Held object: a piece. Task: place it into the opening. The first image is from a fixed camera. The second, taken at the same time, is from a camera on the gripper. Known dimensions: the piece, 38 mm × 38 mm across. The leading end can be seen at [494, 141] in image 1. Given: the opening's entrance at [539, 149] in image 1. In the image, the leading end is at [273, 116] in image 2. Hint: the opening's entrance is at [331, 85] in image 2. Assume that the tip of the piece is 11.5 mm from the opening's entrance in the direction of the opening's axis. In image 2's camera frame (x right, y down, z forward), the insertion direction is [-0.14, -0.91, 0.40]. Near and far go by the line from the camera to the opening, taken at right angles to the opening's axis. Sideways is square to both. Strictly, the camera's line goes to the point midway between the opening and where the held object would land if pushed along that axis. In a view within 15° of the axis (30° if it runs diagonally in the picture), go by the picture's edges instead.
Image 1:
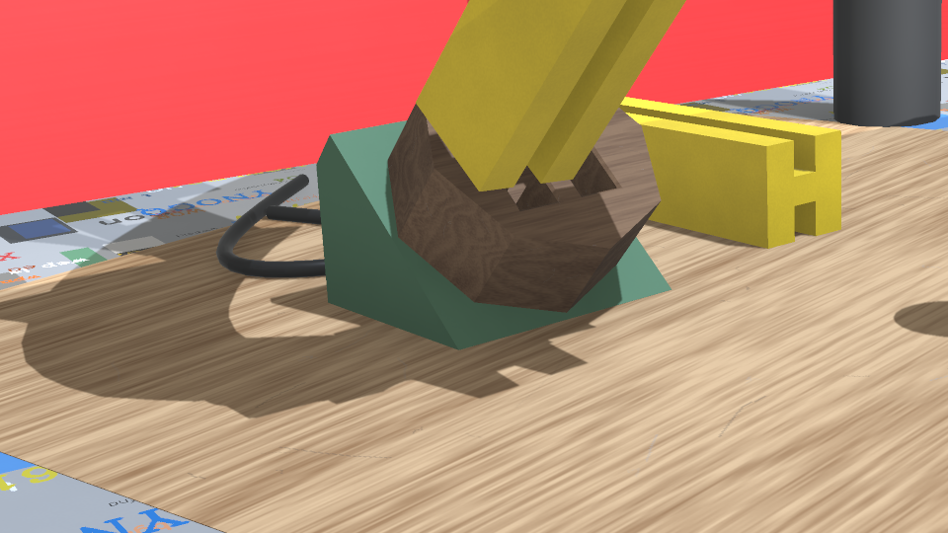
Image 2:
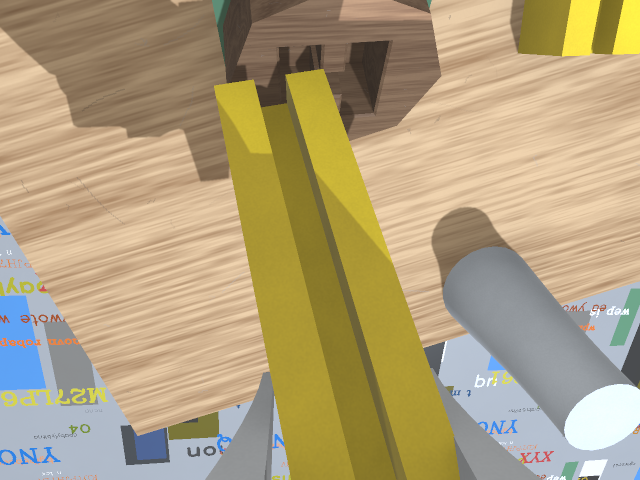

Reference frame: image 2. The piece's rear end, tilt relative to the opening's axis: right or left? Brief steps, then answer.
Leading end at [273, 116]
50 mm back along its center line: [303, 228]
If it were straight, that would be at [286, 235]
The difference has a component of 17.9 px right
At about 3.01 px/mm, that's 17.9 / 3.01 = 5.9 mm
Its rear end leans asin(5.9 / 50) = 7° that way, so its leading end points left
Final answer: right
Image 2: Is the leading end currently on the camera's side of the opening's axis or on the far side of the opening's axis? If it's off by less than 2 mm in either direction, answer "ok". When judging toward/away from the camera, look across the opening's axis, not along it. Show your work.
Image 2: leading end at [273, 116], opening at [331, 85]
Image 1: leading end at [494, 141], opening at [539, 149]
Let g be the gap along the axis, d the offset away from image 2's camera, and s the offset to the right in image 2
s ≈ -24.0 mm
In image 2 it looks 6.5 mm out along the axis: 0.75 g + 0.66 d + 0.06 s = 6.5
In image 1 it looks -4.7 mm out along the axis: 0.75 g - 0.33 d + 0.57 s = -4.7
Solving: g = 11.5 mm, d = -1.1 mm
Final answer: ok
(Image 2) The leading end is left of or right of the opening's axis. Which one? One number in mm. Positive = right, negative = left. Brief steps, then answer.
Leading end at [273, 116], opening at [331, 85]
Gap along the axis ≈ 11.5 mm
Pushed straight in, it lands at [270, 92]
Its miss has a component of 61.4 px left
Scale that way ≈ 2.56 px/mm
Offset = 61.4 / 2.56 = 24.0 mm
Final answer: -24.0
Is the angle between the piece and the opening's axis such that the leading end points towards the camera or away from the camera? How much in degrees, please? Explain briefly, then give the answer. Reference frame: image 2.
If it were straight, the piece would be seen about 51° from end-on
It's seen about 47° from end-on
Its rear end leans 51 - 47 = 4° towards the camera, so its leading end points away from the camera
Final answer: 4° away
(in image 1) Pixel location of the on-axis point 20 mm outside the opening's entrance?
[564, 108]
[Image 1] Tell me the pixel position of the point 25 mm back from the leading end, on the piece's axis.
[529, 80]
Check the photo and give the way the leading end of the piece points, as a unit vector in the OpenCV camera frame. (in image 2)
[-0.25, -0.86, 0.45]
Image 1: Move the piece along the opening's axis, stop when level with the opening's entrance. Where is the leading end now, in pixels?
[481, 165]
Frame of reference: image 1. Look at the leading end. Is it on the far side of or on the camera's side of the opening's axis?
camera's side
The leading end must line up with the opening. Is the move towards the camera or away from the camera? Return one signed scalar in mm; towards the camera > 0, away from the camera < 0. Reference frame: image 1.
-19.9
